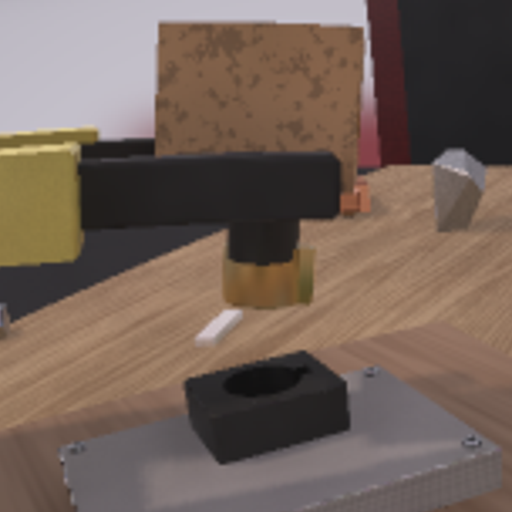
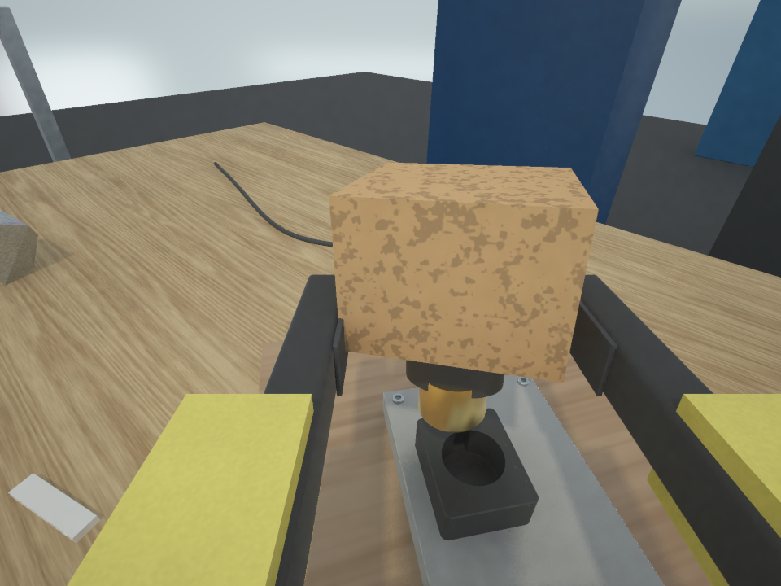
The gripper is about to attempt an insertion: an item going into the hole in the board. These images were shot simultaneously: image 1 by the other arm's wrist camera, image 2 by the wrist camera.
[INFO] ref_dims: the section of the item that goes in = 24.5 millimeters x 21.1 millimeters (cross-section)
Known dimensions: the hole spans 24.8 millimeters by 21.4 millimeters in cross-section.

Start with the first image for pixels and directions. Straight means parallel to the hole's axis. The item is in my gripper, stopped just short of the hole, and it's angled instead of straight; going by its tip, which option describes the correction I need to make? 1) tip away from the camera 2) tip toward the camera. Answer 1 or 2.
1
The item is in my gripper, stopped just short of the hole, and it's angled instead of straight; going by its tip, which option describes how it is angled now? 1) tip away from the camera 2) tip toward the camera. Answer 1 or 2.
2
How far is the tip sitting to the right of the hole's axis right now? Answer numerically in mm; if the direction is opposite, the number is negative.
2.5
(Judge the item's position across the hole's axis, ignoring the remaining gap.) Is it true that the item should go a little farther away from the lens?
No
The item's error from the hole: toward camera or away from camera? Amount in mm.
Away from camera, 9.3 mm.
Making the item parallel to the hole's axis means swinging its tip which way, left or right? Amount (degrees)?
9° right
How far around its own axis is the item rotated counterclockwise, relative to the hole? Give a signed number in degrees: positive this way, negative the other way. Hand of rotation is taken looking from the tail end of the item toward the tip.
-27
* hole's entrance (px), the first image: [262, 380]
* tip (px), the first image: [261, 300]
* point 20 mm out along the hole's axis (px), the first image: [252, 309]
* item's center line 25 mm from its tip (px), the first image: [264, 208]
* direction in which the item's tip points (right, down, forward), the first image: [-0.05, 0.92, 0.39]
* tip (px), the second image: [451, 409]
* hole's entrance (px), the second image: [473, 456]
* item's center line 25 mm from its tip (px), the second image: [455, 342]
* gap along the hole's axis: 19.5 mm
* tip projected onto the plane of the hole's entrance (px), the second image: [445, 447]
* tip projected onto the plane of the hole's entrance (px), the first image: [269, 367]
